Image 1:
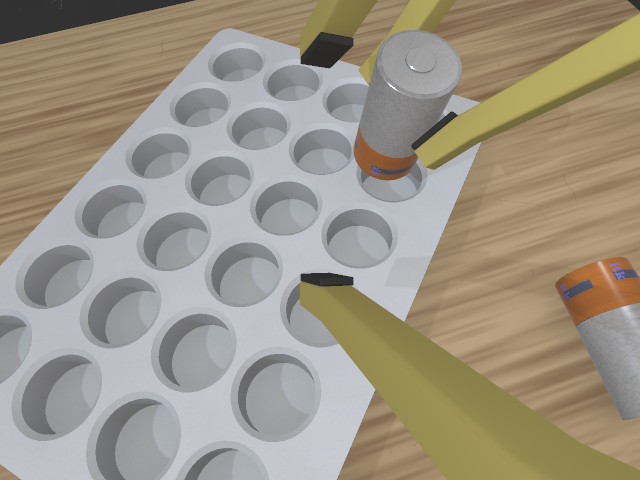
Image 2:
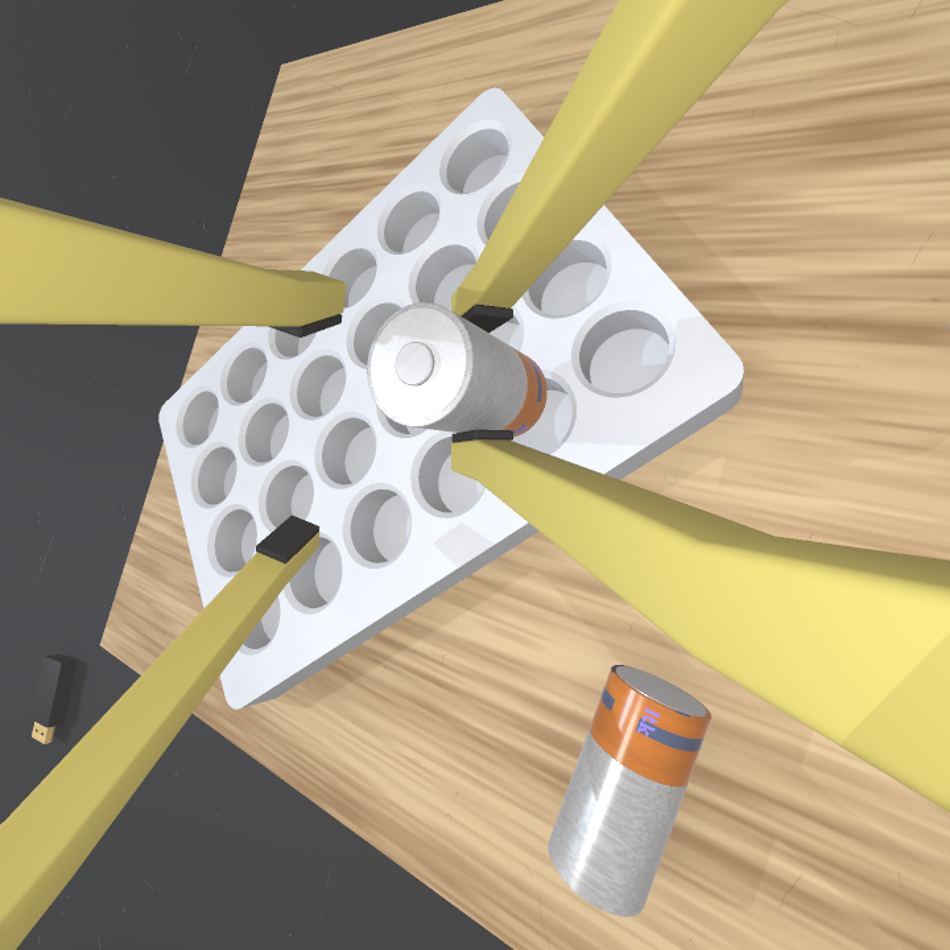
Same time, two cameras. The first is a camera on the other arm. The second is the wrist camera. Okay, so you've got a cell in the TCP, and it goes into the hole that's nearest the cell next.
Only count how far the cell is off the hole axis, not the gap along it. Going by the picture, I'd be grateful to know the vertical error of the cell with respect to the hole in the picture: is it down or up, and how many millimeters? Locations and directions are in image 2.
Up, 2.9 mm
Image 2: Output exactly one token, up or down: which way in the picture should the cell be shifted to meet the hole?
down
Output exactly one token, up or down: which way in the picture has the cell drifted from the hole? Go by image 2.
up
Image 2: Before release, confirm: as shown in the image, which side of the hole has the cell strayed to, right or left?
Left
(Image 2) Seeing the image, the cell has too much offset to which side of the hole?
The left
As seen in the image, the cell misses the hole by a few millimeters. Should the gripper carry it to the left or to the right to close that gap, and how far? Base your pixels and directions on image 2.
To the right, 2.9 mm
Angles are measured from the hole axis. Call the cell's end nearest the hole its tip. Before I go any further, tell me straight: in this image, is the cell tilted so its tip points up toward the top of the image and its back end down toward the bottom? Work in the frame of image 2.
Yes
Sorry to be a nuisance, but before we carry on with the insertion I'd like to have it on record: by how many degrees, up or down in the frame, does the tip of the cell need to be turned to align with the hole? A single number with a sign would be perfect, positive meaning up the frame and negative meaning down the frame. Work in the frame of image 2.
-11°
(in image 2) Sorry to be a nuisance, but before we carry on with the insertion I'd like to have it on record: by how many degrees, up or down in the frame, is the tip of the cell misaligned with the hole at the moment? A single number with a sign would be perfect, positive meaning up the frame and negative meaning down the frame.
+11°
